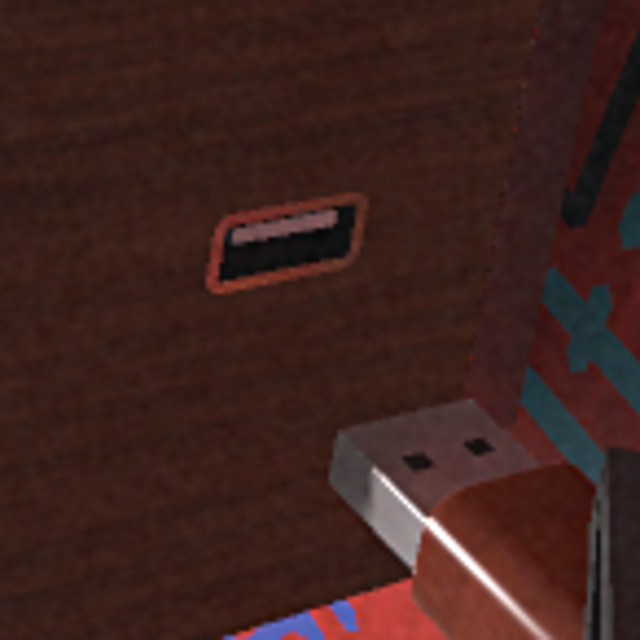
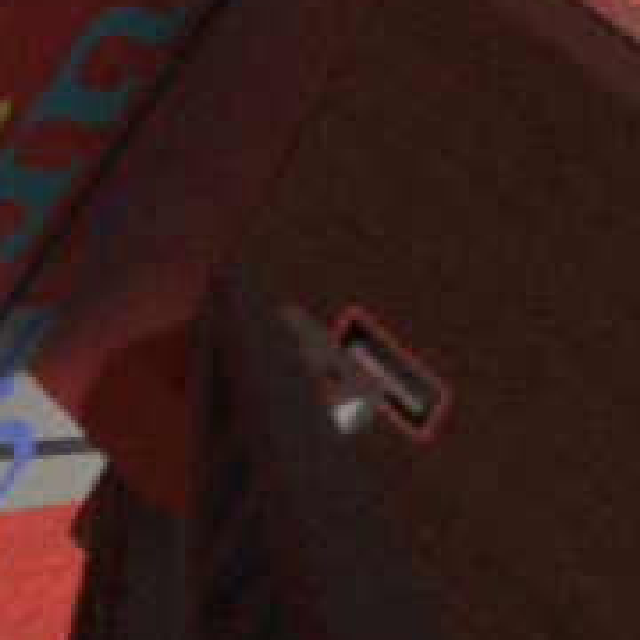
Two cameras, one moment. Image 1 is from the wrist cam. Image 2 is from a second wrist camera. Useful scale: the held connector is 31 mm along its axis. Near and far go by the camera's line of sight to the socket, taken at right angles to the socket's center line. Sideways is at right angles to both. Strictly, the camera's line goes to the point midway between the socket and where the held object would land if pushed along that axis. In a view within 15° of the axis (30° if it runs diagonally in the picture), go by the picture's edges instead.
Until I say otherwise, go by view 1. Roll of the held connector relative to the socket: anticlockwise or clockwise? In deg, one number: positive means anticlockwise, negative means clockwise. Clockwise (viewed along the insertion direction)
0

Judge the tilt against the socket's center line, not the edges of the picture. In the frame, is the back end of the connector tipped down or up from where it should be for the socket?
down

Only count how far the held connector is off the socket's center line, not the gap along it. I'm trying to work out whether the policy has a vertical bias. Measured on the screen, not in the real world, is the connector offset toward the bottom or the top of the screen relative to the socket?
Bottom

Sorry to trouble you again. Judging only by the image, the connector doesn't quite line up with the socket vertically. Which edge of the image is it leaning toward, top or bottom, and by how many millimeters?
Bottom, 5.5 mm
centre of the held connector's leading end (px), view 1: (399, 437)
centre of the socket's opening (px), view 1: (288, 241)
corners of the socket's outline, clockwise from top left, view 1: (225, 226), (358, 202), (348, 256), (216, 283)
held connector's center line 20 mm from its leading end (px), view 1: (562, 598)
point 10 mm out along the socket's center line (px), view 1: (360, 303)
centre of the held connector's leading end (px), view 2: (331, 363)
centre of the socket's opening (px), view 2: (386, 372)
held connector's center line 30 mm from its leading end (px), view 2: (152, 428)
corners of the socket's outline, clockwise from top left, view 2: (353, 314), (442, 395), (419, 432), (331, 351)
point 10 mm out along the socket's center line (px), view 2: (336, 390)
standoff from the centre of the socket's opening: 18.6 mm
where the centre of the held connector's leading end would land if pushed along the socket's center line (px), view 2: (424, 332)
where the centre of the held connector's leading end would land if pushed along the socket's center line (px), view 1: (263, 315)

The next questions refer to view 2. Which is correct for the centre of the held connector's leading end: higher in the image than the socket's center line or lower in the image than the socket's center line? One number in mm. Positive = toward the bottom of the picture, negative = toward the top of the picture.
-2.5
